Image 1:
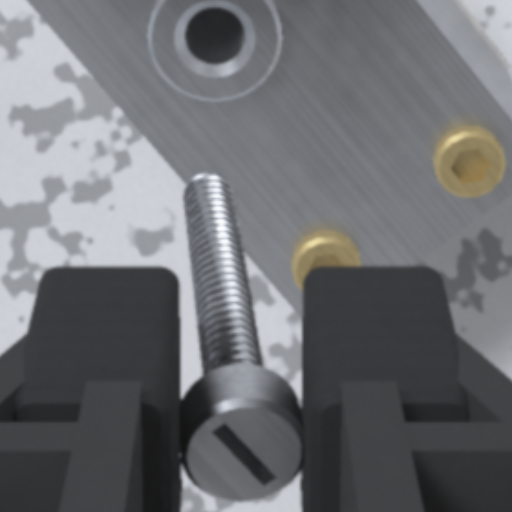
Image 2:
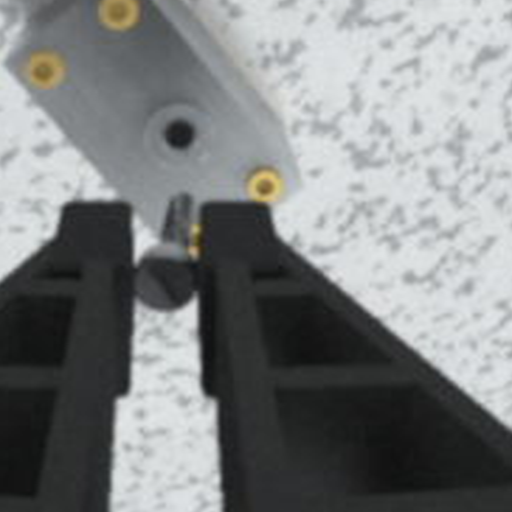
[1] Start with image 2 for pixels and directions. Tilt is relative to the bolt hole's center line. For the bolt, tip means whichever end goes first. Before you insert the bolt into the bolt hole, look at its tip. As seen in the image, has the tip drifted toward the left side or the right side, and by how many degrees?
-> The right side, 4 degrees
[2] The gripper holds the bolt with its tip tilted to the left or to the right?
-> The tip is tilted to the right.
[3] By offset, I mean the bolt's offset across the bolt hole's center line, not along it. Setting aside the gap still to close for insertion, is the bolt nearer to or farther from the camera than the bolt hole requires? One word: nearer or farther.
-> nearer
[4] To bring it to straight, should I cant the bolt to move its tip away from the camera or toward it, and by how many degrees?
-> Tip toward the camera, 7°
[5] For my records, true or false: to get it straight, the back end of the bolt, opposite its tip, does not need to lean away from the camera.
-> False
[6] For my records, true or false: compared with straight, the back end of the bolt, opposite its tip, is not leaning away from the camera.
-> True
